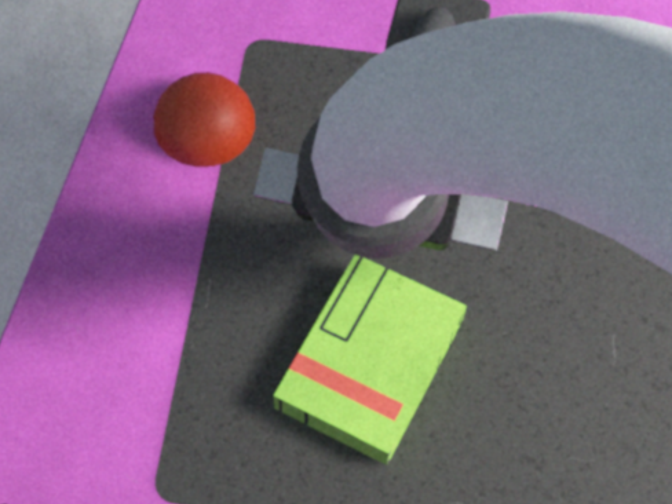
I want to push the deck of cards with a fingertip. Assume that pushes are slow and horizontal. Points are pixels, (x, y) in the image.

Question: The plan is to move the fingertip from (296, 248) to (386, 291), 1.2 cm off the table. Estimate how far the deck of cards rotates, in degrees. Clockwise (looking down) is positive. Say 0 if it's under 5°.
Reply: 28
